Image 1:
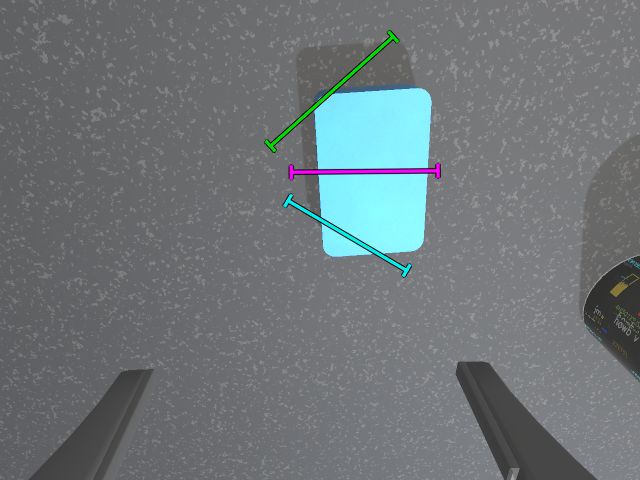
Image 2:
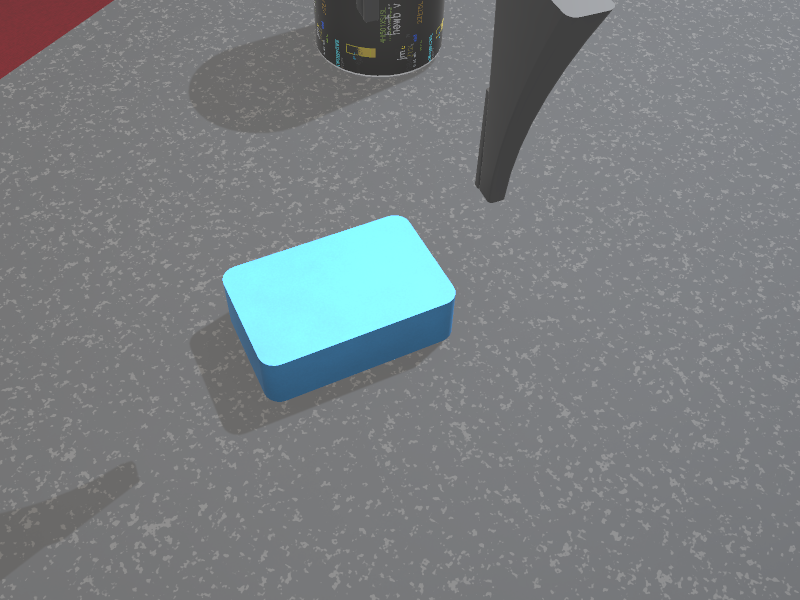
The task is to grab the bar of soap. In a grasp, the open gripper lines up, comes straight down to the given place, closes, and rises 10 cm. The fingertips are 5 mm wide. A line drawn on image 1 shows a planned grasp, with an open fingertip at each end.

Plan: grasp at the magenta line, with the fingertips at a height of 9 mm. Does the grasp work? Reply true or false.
true
